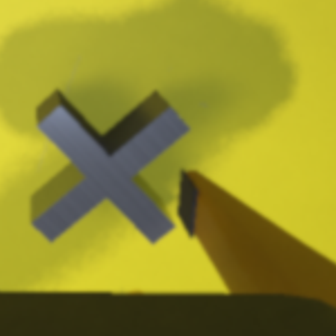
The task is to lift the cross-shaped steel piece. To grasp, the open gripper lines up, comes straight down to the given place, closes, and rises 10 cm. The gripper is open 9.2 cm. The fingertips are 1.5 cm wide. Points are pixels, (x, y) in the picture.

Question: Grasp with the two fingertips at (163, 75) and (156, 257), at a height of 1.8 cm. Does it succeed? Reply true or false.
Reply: true
